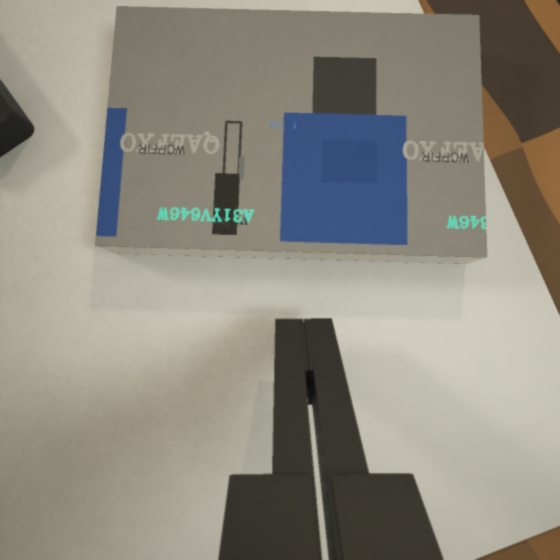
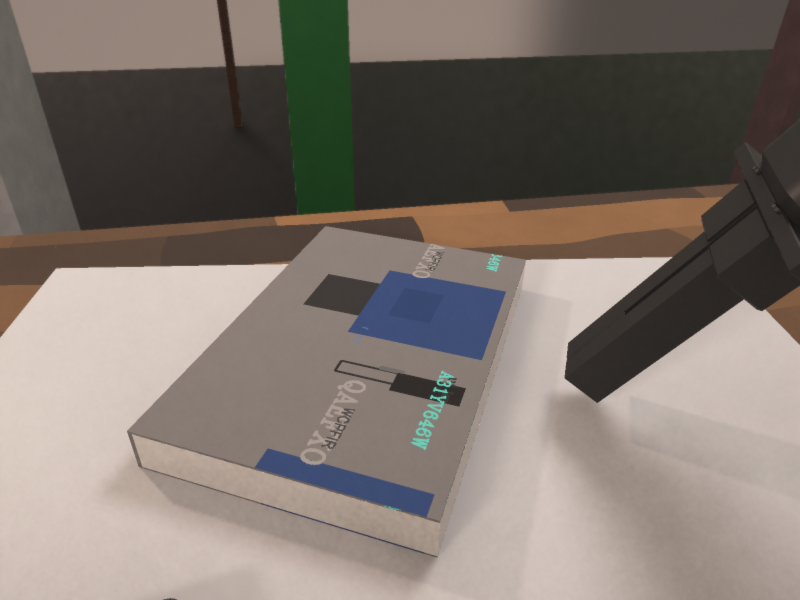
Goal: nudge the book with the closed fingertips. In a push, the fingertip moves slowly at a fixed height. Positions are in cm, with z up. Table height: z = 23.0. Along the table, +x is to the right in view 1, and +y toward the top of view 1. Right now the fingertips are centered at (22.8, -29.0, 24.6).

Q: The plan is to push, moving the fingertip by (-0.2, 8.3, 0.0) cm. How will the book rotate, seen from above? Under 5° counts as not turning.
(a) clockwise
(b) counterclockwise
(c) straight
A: c

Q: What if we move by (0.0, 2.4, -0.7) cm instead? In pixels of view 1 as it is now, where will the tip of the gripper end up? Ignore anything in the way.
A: (301, 284)
